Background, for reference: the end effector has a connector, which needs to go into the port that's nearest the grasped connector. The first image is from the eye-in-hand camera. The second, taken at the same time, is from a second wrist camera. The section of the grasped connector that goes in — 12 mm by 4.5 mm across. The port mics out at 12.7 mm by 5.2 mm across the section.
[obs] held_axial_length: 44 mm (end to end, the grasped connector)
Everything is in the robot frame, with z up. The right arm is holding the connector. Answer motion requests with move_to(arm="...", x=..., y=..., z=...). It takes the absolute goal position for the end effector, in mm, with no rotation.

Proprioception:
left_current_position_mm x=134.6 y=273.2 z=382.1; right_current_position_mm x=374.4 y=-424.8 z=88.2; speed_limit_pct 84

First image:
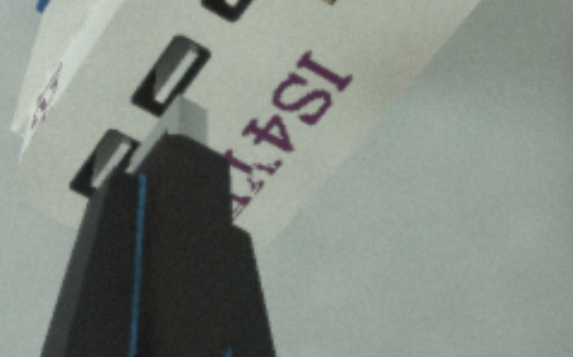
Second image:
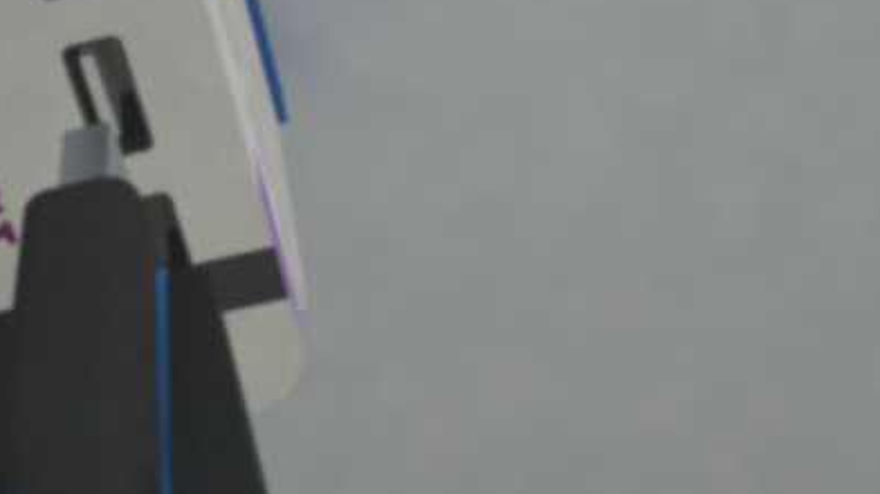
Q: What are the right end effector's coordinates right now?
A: x=374.4 y=-424.8 z=88.2
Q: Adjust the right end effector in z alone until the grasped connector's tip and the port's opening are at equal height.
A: move_to(arm="right", x=374.4, y=-424.8, z=74.0)
